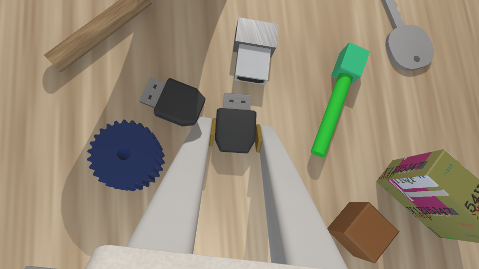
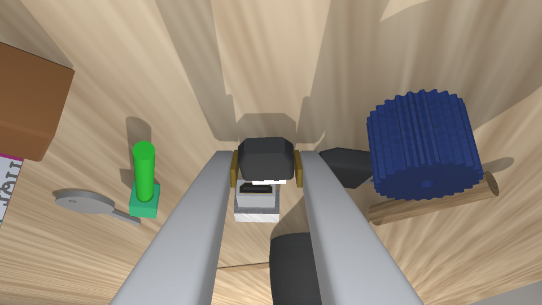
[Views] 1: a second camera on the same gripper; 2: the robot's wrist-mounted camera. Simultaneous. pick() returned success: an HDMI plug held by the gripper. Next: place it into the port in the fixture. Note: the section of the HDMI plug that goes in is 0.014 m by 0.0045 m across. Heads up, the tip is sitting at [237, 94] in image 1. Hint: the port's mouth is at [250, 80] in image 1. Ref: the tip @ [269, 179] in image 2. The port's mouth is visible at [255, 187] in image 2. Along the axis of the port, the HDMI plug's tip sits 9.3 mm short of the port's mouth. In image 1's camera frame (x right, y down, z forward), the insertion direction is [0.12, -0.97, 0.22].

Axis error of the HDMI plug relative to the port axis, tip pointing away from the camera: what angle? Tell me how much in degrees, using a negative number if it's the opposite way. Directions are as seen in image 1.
-0.7

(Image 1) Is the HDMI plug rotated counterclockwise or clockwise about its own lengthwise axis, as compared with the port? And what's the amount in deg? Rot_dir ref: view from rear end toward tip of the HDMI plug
counterclockwise, 1.0°

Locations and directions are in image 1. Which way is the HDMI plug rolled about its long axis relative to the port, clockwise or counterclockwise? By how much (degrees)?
counterclockwise, 1.0°

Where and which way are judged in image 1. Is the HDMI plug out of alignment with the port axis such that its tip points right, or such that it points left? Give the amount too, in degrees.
left, 3.9°

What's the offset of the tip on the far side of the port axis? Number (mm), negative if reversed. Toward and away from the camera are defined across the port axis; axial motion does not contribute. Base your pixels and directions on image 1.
-0.4

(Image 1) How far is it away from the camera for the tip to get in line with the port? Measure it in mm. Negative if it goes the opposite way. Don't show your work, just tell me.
0.4

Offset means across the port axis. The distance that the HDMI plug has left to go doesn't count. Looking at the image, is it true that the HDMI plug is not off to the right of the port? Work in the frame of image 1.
Yes

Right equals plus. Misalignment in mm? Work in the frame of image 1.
-6.0 mm
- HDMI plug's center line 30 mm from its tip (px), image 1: [234, 151]
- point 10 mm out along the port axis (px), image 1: [248, 97]
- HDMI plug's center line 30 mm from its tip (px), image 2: [264, 145]
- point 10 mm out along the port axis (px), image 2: [255, 179]
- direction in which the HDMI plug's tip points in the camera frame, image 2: [0.07, 0.46, 0.89]
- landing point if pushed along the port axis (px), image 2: [269, 187]
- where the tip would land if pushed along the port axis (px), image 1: [239, 78]
